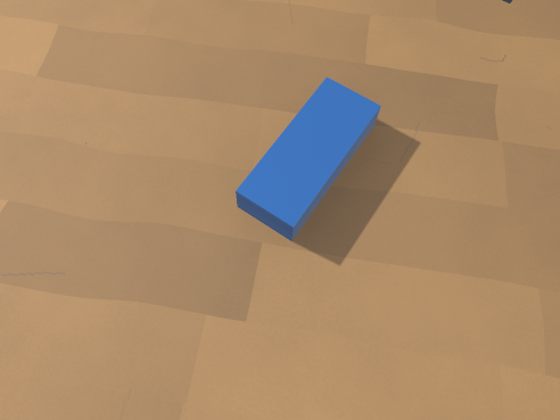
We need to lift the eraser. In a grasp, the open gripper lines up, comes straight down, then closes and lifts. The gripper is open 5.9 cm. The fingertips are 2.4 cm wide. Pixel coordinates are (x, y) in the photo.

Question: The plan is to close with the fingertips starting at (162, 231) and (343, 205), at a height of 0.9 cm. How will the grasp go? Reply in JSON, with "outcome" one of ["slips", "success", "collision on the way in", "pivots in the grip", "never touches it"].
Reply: {"outcome": "slips"}
